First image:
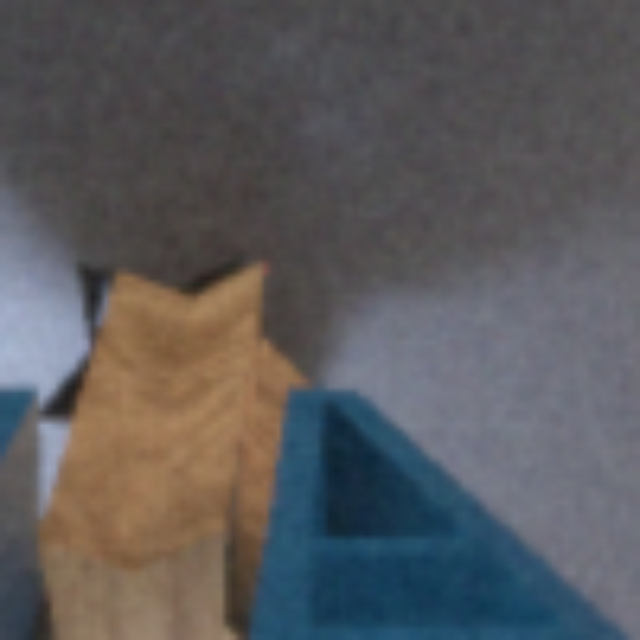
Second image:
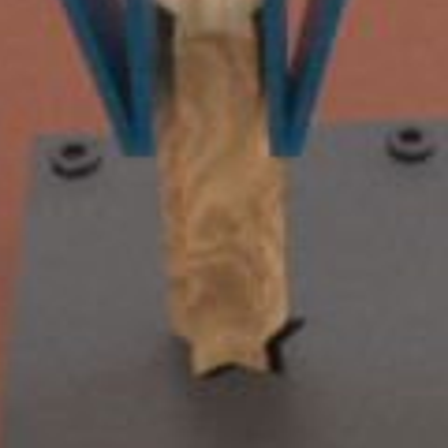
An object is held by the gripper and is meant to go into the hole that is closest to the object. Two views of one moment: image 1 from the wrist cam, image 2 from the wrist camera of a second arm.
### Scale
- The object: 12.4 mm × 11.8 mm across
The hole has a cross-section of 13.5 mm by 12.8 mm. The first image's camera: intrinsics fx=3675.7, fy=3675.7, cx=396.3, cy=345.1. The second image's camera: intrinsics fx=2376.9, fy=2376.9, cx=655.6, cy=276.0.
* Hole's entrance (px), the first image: [167, 370]
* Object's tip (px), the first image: [199, 363]
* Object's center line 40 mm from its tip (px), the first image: [150, 618]
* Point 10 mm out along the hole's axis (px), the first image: [165, 424]
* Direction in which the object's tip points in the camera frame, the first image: [0.00, -0.26, 0.96]
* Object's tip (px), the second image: [228, 338]
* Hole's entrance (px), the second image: [244, 337]
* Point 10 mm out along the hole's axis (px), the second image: [237, 270]
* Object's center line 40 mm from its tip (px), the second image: [215, 45]
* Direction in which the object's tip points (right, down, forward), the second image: [-0.09, 0.73, 0.68]
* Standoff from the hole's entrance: 0.4 mm
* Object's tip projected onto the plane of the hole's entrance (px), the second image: [229, 341]
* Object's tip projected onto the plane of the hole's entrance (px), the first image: [199, 361]
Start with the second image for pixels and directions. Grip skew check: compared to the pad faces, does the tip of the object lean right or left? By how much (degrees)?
0 degrees
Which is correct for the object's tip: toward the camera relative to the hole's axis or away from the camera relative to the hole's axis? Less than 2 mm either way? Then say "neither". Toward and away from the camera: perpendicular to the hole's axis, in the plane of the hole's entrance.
neither
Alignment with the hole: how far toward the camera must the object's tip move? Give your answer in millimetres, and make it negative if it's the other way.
-0.3
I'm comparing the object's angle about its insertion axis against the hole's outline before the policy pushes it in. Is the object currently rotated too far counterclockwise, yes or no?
Yes.
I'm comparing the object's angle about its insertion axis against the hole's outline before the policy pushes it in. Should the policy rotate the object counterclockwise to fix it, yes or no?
No.
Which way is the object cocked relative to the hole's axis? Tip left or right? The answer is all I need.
Left
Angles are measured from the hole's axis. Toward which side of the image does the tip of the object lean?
Left
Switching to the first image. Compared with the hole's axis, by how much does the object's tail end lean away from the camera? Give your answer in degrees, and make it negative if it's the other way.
0
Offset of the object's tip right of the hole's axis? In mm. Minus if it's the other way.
+1.7
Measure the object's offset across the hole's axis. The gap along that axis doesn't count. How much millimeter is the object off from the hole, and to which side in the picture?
1.7 mm to the right
